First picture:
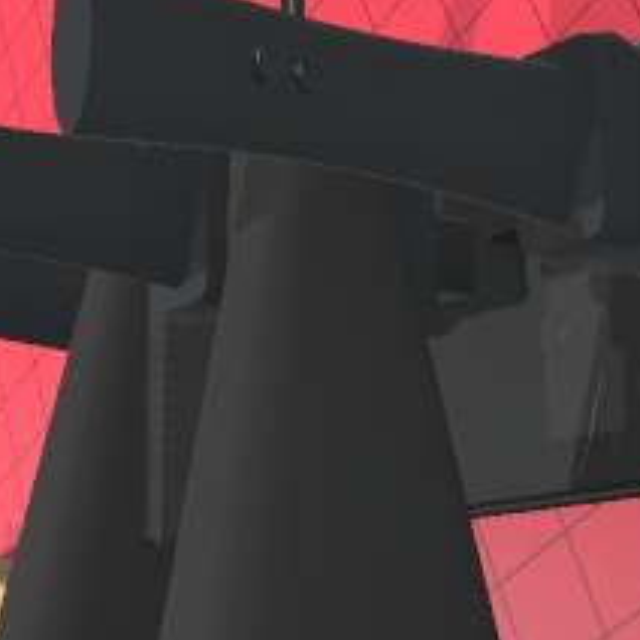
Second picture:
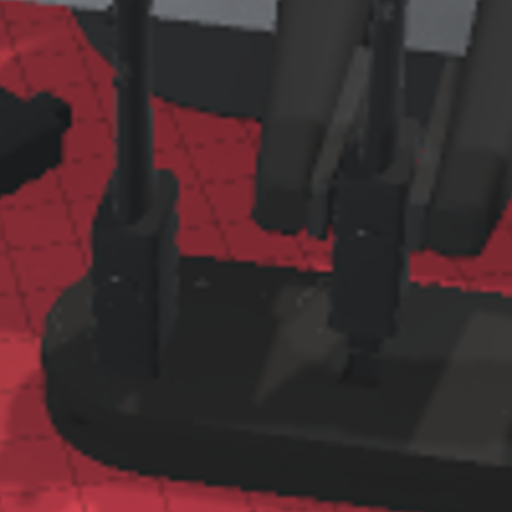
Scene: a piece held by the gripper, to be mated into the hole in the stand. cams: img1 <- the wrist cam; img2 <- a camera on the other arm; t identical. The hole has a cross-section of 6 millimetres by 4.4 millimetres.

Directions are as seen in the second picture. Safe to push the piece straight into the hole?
Yes. It's lined up and straight, so slide it straight in.
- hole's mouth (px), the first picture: (507, 268)
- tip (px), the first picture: (459, 261)
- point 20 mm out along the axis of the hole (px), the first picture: (296, 234)
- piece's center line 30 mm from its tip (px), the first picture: (114, 206)
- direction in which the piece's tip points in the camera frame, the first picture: [0.81, 0.14, 0.56]
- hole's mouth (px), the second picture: (363, 370)
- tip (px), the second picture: (365, 336)
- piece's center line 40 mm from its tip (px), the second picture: (389, 21)
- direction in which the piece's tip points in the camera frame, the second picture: [0.00, 0.76, 0.65]
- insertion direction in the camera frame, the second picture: [0.00, 0.76, 0.65]
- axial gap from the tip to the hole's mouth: 4.8 mm
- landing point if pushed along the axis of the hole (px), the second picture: (363, 370)
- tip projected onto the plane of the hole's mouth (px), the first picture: (506, 269)

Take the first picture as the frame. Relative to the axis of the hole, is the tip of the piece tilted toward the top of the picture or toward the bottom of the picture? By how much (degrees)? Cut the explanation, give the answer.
0.0 degrees

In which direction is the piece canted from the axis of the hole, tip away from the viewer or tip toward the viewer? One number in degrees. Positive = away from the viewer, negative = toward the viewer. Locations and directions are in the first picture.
0.0
